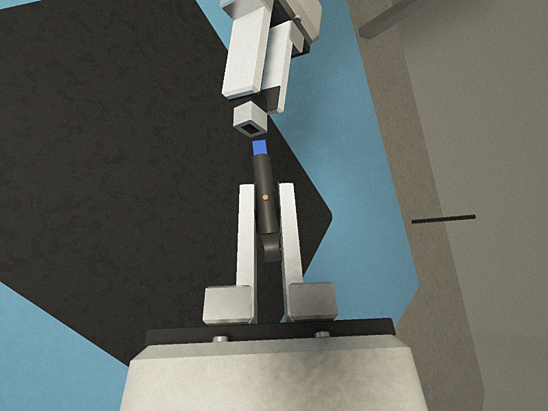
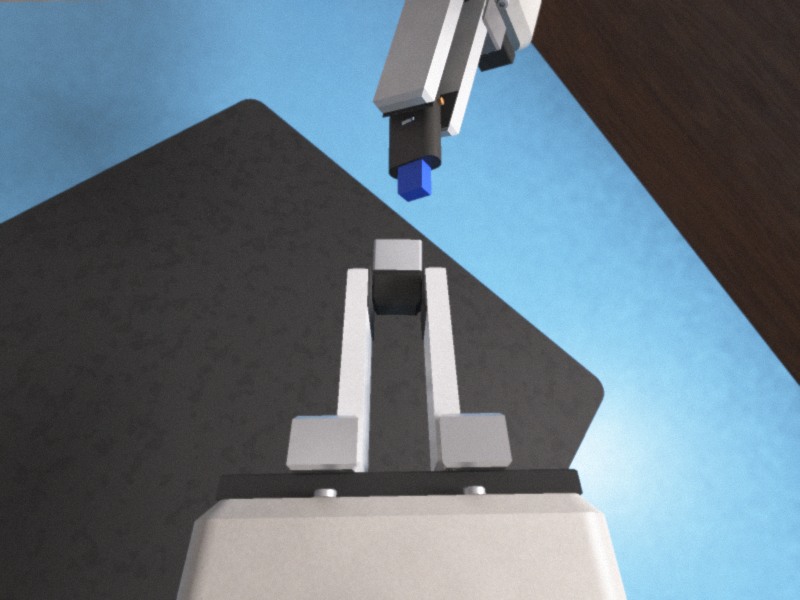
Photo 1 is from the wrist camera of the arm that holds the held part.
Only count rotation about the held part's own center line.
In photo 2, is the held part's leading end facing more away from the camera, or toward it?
Toward
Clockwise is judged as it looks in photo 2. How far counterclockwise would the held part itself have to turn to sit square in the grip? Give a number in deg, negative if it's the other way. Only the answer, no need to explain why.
2.2
